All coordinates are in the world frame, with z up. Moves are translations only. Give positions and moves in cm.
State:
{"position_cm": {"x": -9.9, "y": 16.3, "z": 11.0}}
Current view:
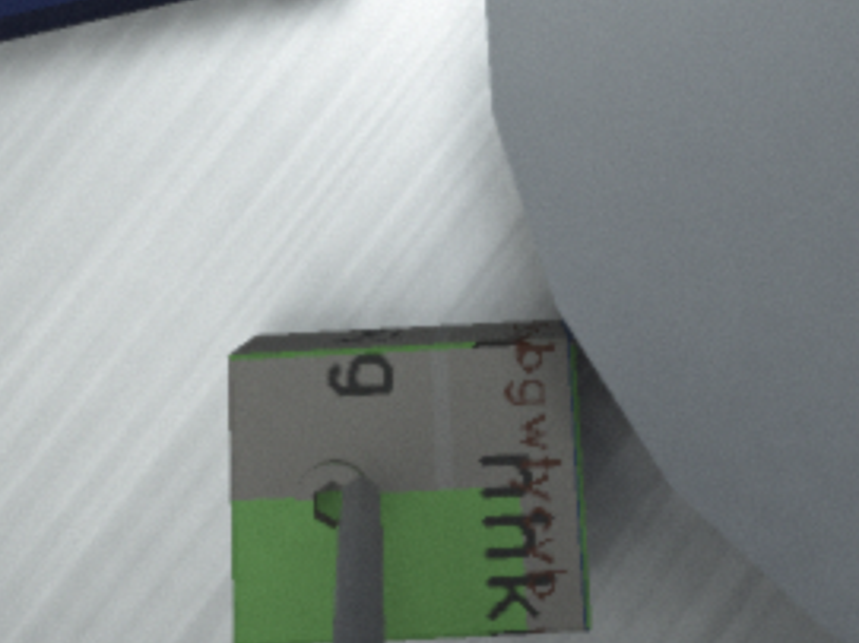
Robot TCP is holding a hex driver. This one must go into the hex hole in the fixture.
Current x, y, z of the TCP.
{"x": -9.9, "y": 16.3, "z": 11.0}
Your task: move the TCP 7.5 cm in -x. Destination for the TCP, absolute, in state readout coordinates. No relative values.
{"x": -17.4, "y": 16.3, "z": 11.0}
